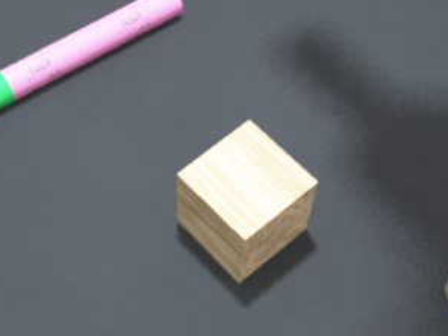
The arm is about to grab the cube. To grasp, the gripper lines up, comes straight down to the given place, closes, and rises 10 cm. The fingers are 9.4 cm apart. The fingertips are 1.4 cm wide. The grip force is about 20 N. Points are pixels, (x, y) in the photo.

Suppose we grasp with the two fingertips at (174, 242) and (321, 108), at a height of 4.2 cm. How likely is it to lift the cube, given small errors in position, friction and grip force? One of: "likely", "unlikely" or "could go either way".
could go either way
